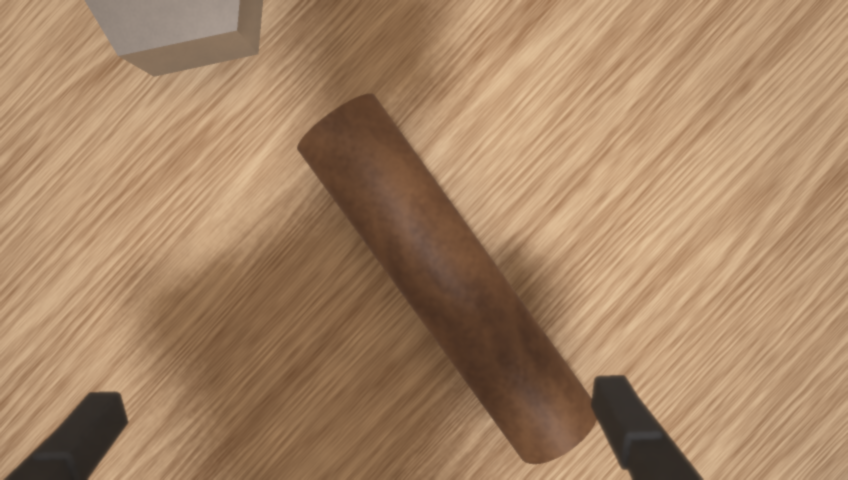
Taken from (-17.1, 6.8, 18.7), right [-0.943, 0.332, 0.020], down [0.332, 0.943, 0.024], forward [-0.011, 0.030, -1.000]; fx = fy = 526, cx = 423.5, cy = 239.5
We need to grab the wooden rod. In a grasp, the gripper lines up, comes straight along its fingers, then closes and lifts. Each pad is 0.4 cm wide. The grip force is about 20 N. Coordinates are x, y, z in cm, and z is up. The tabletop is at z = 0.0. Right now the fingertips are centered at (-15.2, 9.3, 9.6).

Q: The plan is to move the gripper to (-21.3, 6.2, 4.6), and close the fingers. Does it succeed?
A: No.

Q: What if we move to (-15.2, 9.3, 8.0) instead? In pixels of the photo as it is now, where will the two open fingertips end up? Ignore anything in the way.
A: (169, 379) and (565, 366)

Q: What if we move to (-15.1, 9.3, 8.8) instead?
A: (141, 394) and (567, 380)
